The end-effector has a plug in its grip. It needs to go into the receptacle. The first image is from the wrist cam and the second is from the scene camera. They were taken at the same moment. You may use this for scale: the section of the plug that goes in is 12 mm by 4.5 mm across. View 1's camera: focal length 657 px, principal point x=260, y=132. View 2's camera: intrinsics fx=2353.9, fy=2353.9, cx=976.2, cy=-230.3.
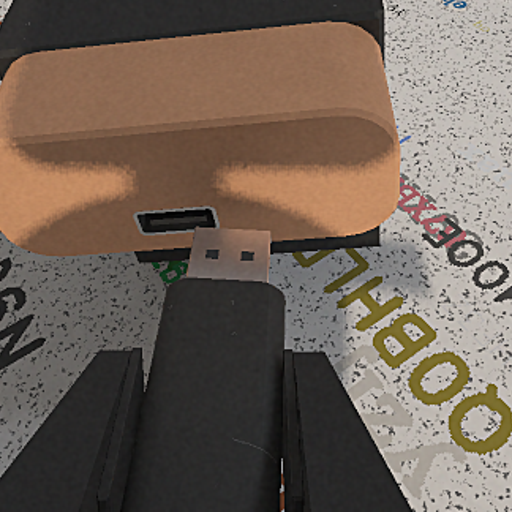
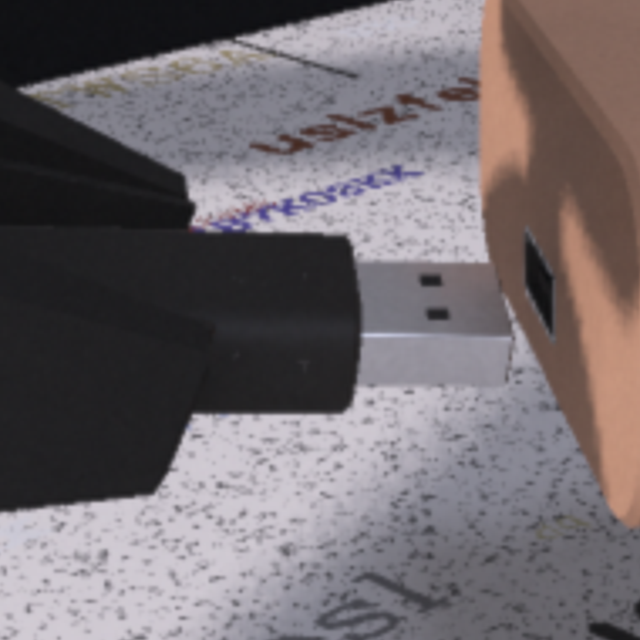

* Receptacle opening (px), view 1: x=176, y=221
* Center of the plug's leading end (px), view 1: x=233, y=237
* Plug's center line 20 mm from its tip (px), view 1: x=220, y=346
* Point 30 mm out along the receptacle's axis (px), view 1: x=153, y=397
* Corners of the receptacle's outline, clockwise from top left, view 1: x=136, y=214, x=211, y=208, x=216, y=227, x=143, y=233
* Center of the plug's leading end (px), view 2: x=501, y=323
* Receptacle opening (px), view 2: x=539, y=283
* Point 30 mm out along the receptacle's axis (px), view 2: x=171, y=320
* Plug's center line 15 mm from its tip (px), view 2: x=311, y=320
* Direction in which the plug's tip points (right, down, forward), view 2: [0.93, 0.10, 0.36]
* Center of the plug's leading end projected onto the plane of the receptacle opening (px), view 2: x=563, y=316
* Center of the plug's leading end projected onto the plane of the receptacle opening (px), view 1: x=234, y=213
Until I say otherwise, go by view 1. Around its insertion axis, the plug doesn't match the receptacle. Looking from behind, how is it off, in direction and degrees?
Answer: Clockwise by 8.8°
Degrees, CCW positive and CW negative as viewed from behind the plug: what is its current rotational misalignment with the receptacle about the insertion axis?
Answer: -8.8°
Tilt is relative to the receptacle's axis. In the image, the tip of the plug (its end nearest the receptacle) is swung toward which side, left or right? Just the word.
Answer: right
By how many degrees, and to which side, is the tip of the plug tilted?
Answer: 3.1° to the right
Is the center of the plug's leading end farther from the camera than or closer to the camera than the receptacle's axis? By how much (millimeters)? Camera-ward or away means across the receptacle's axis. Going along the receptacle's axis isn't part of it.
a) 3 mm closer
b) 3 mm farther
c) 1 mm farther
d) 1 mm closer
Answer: a
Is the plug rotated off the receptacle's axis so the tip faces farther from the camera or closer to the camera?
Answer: Farther
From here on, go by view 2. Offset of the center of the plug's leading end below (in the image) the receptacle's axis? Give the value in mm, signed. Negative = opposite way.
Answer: 3
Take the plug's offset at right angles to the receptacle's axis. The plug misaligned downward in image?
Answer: Yes
